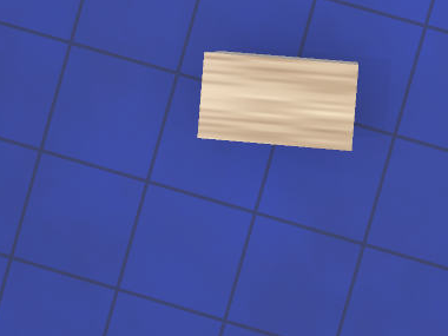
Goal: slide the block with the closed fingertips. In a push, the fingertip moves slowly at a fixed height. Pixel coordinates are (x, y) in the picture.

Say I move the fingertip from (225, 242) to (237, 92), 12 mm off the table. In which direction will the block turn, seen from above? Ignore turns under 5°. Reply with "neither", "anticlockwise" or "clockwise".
clockwise
